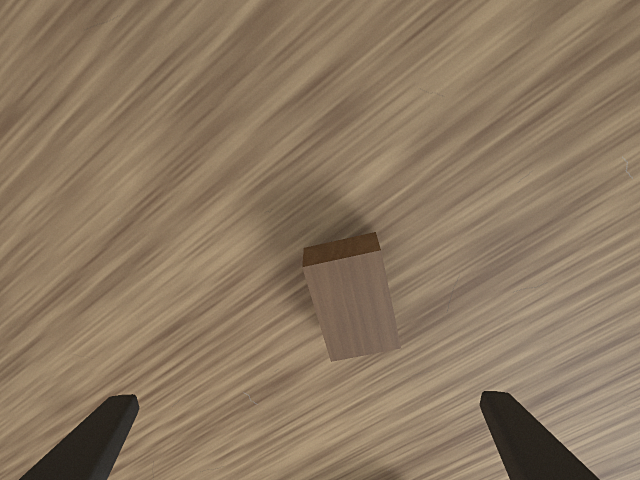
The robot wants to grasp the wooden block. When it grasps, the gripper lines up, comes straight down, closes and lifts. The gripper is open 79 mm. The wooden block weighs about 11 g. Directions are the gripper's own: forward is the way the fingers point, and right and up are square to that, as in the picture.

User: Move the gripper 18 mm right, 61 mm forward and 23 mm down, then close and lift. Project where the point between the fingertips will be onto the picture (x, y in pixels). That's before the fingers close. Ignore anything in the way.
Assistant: (360, 319)

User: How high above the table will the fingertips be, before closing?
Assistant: 9 mm

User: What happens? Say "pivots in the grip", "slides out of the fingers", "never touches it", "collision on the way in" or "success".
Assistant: success

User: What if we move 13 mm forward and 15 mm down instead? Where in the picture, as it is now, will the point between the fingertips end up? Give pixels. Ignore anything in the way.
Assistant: (311, 405)
